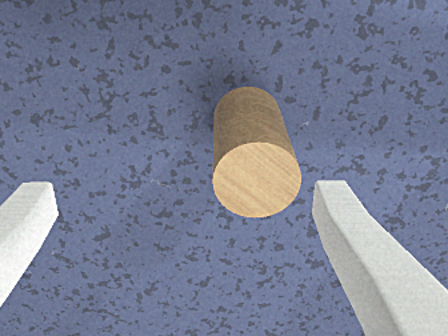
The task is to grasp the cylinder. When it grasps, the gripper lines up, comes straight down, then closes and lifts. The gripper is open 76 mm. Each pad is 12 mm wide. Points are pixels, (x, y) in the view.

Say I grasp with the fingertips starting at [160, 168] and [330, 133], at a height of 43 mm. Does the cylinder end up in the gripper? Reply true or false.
true
